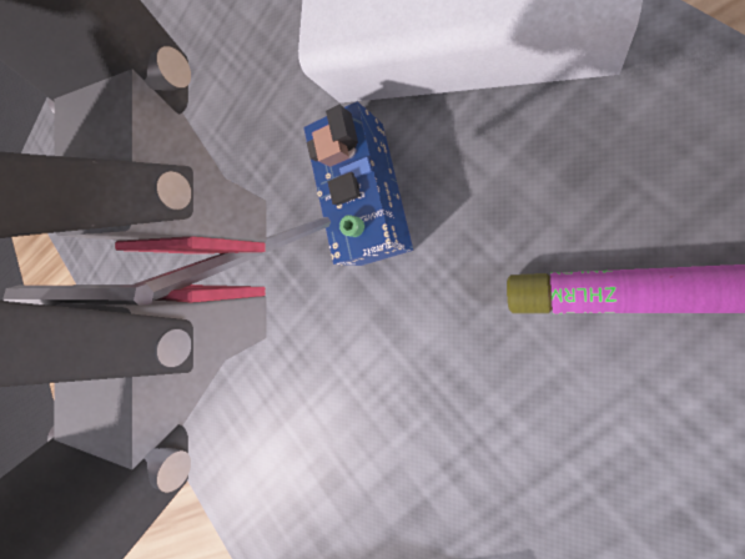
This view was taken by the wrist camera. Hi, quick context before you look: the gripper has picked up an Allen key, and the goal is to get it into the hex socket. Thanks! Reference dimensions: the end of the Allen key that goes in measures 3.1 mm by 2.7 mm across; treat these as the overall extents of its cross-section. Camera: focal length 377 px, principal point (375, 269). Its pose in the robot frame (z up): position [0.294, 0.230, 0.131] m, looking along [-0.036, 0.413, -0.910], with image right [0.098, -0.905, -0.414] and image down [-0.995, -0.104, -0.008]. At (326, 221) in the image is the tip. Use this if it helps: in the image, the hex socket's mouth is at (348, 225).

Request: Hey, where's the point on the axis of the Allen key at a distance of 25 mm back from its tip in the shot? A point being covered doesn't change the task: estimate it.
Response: (283, 238)
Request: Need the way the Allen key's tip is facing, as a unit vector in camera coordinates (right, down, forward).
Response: [0.27, -0.27, 0.93]
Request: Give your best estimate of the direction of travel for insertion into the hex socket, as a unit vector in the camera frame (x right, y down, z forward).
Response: [0.41, 0.01, 0.91]
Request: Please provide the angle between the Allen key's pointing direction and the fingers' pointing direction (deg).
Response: 18.5
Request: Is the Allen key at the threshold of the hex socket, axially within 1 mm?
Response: No
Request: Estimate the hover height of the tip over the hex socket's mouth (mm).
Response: 11
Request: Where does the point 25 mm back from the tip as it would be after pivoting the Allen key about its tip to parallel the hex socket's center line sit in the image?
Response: (267, 208)
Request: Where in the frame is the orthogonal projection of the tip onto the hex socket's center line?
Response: (329, 220)
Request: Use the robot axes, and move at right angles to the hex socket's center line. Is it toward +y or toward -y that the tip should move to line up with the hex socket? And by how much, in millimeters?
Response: 1 mm -y
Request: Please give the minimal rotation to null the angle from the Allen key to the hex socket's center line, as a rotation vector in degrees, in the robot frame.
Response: [-10, 15, 0]
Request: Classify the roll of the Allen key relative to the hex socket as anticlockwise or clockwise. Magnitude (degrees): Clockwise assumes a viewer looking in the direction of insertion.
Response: Can't tell exactly from this view: somewhere between 19.0° clockwise and 15.0° anticlockwise. I'd look again from closer, or from another side.
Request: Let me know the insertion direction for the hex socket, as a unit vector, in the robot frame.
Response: [0.00, 0.00, -1.00]
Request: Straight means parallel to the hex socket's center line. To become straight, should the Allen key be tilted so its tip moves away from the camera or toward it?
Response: It should be tilted so its tip moves toward the camera.
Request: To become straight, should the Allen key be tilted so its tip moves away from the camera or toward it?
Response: It should be tilted so its tip moves toward the camera.
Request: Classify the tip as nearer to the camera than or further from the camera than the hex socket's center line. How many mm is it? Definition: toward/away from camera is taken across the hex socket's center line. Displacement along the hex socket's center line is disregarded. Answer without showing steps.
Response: 1 mm further
